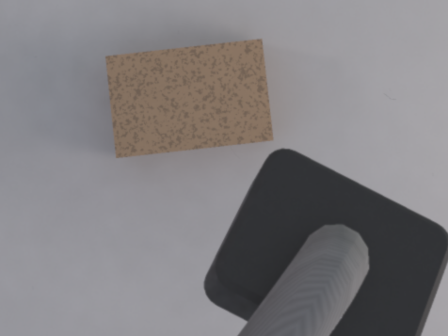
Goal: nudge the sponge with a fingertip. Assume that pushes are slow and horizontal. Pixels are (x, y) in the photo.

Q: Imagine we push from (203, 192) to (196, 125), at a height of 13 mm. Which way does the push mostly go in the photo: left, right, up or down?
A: up

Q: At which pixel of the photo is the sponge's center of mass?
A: (190, 99)

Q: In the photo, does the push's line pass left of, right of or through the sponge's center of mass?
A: Through it

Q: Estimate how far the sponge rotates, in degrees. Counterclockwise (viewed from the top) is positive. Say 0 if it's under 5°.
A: 0
